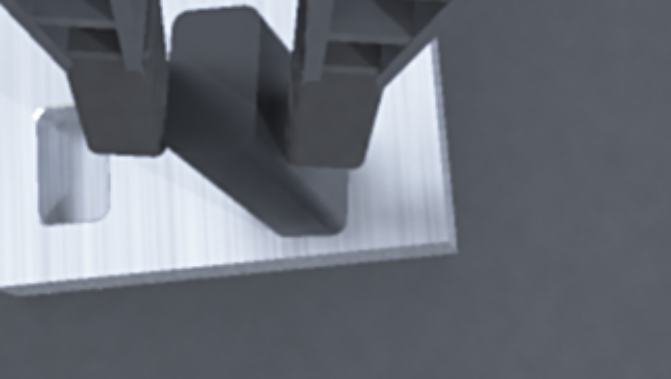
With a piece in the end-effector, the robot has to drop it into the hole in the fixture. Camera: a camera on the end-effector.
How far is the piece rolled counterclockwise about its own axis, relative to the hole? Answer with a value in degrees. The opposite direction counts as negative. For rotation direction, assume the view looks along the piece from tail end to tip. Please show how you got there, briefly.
Across its tip, its midline runs from (307, 236) to (312, 115)
Matched to the hole, that would run from (313, 236) to (307, 116)
So it's rolled about 5° clockwise
=> -5
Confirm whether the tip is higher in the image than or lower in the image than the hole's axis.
lower
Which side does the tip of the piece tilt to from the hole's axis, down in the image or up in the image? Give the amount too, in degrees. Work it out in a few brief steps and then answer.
Tip at (310, 175)
30 mm back along its center line: (236, 102)
If it were straight, that would be at (254, 122)
The difference has a component of 20.9 px up in the image
At about 8.37 px/mm, that's 20.9 / 8.37 = 2.5 mm
Its tail end leans asin(2.5 / 30) = 5° that way, so its tip points down in the image
=> 5° down
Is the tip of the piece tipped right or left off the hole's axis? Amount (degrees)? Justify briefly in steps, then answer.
Tip at (310, 175)
30 mm back along its center line: (236, 102)
If it were straight, that would be at (254, 122)
The difference has a component of 18.4 px left
At about 8.39 px/mm, that's 18.4 / 8.39 = 2.2 mm
Its tail end leans asin(2.2 / 30) = 4° that way, so its tip points right
=> 4° right
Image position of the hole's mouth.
(70, 162)
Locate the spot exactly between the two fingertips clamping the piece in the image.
(227, 122)
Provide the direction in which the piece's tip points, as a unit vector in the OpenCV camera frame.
[0.34, 0.29, 0.89]
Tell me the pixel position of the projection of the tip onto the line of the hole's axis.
(64, 159)
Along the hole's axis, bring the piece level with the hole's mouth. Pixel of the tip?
(314, 178)
